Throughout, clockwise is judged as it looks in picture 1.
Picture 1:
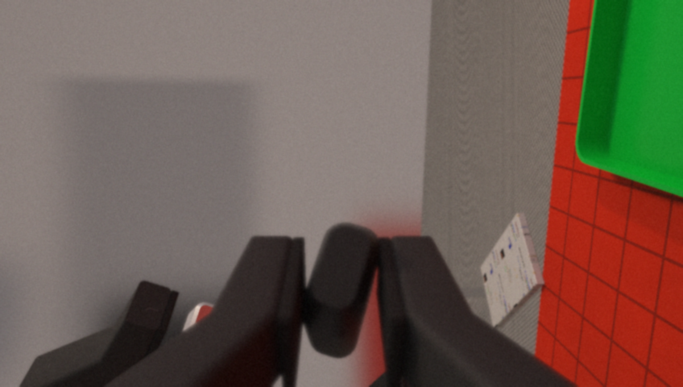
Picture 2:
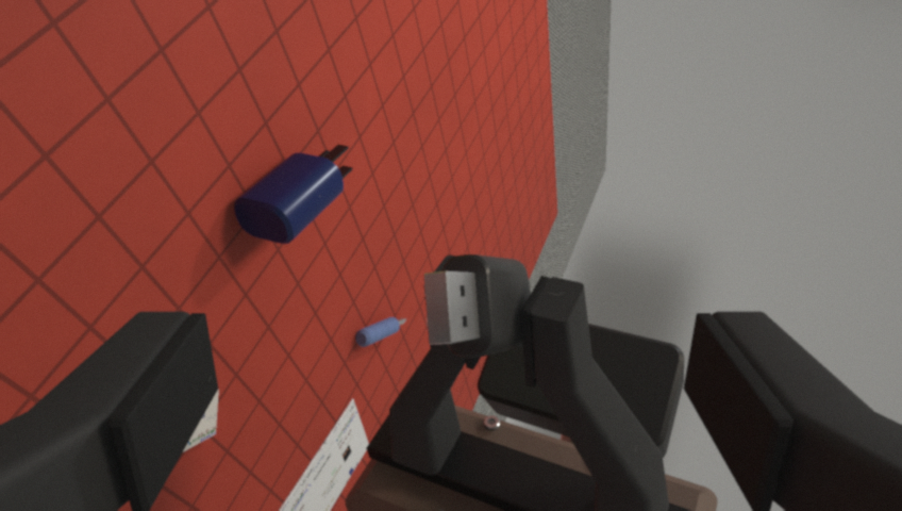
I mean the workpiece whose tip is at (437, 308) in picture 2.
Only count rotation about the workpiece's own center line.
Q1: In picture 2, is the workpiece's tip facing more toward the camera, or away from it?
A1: Toward

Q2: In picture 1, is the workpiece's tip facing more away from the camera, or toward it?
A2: Away

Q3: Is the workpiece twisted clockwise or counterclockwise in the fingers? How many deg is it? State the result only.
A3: Clockwise, 17°
